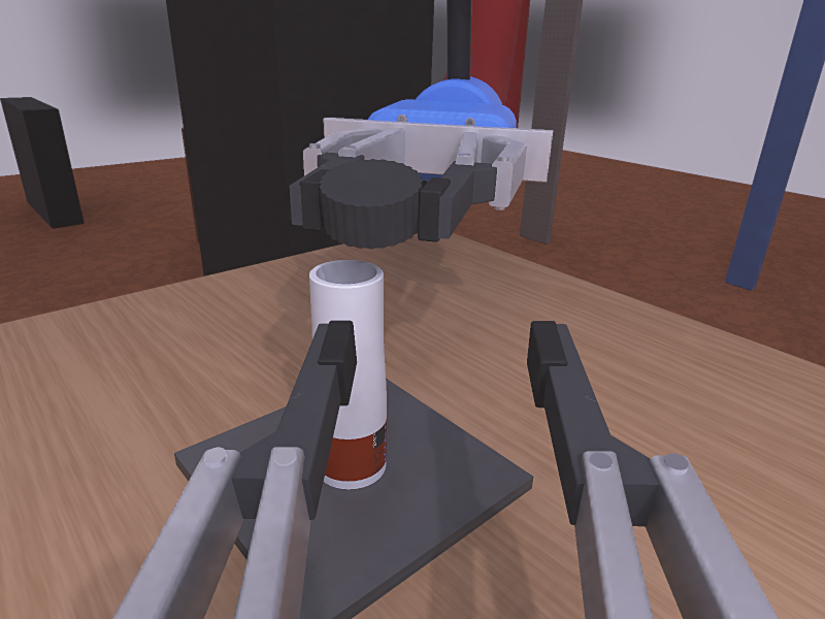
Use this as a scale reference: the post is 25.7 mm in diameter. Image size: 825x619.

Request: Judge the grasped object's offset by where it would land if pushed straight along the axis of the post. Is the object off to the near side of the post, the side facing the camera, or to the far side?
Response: near
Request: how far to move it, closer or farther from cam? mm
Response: farther, 2.6 mm
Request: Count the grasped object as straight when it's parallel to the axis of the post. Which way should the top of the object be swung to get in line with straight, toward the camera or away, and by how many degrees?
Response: Away from the camera, 14°
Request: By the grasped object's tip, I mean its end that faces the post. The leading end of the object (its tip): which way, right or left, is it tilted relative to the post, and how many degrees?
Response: Right, 3°
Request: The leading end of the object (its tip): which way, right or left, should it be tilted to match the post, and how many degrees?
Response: Left, 3°
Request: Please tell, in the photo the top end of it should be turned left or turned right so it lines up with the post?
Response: right
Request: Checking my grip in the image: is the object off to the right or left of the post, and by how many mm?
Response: Right, 9.2 mm
